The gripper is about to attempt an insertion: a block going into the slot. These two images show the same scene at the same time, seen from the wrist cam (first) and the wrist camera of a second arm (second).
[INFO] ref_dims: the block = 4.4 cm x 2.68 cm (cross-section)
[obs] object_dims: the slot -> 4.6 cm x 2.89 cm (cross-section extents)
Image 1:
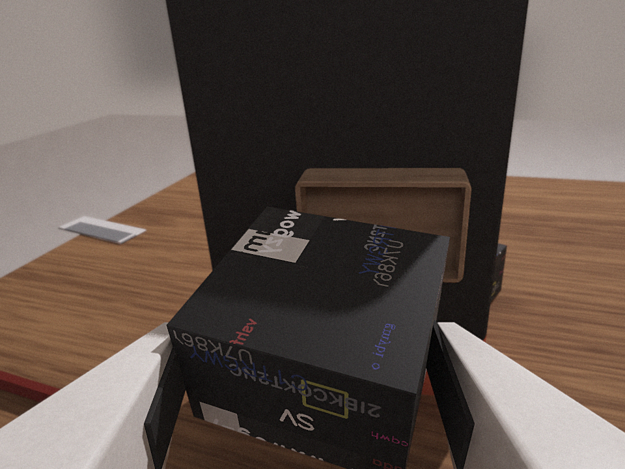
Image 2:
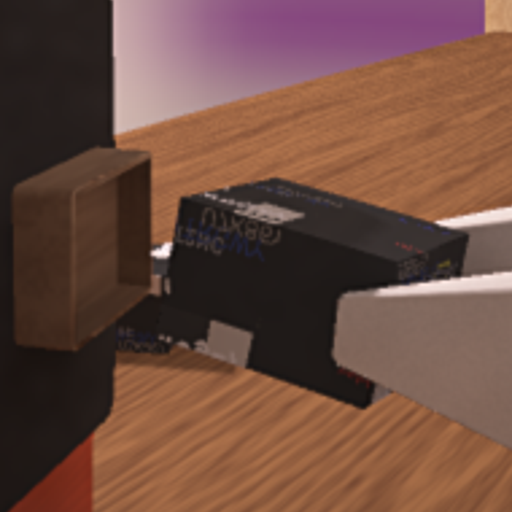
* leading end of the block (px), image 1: [352, 265]
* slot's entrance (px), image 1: [379, 233]
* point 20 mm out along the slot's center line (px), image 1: [376, 266]
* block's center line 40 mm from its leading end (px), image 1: [291, 394]
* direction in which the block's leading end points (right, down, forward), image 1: [0.35, -0.54, 0.76]
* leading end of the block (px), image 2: [218, 252]
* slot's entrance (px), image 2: [116, 246]
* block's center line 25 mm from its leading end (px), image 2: [334, 289]
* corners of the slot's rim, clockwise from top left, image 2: [75, 198], [150, 157], [150, 287], [76, 345]
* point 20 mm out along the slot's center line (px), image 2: [210, 255]
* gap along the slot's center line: 23 mm
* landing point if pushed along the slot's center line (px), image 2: [106, 242]
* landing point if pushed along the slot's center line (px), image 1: [360, 226]
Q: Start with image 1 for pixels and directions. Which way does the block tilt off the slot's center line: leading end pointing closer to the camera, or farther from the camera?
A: closer
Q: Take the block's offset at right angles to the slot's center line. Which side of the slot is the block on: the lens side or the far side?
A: the lens side
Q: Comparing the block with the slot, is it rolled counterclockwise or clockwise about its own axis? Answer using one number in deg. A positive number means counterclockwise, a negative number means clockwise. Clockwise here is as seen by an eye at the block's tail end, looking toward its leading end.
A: -4
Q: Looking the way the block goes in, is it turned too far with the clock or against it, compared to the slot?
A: With it
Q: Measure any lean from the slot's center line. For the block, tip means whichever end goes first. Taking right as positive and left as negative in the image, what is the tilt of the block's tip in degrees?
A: 9°
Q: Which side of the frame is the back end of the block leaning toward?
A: Left
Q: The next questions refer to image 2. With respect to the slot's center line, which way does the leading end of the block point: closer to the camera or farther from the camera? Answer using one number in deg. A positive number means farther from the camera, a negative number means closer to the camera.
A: +9
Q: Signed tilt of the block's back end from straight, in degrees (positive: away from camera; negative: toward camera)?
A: -9°
